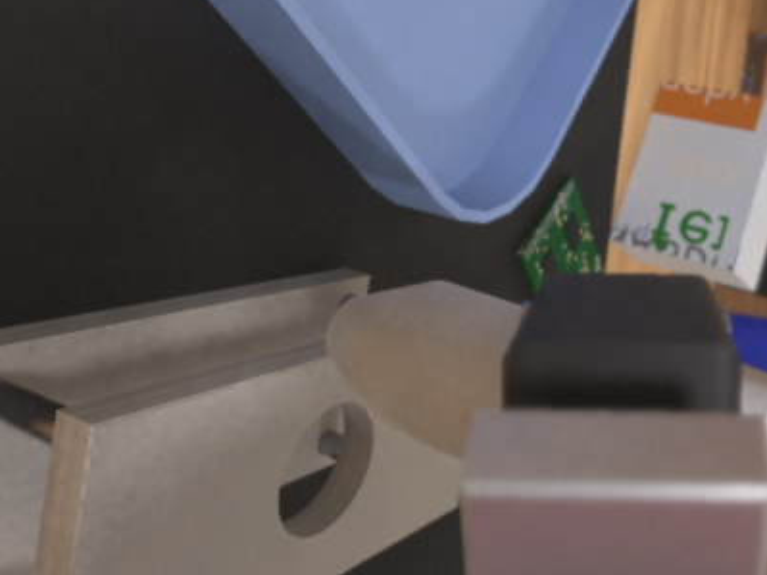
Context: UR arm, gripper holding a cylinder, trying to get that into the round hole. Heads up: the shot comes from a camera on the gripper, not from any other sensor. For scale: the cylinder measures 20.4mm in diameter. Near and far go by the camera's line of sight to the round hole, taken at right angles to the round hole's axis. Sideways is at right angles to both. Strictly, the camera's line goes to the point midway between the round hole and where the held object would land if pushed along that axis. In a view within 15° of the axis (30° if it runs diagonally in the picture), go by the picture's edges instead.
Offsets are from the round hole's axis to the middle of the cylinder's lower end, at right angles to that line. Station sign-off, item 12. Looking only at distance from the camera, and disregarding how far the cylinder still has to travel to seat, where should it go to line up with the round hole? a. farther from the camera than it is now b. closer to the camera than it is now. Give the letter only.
a
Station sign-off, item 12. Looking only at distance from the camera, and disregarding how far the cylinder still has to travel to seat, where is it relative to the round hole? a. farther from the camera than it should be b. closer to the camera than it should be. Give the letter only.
b
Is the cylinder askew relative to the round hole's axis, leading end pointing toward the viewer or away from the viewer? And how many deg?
1° toward
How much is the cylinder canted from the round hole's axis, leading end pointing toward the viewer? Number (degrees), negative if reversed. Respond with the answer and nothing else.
1
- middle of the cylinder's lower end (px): (349, 329)
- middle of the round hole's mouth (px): (328, 468)
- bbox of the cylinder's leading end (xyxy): [325, 296, 371, 361]
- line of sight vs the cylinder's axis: 54°
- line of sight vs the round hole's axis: 55°
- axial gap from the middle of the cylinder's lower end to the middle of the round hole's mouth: 10.4 mm
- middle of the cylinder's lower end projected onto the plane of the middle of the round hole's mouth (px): (293, 310)
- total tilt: 2°
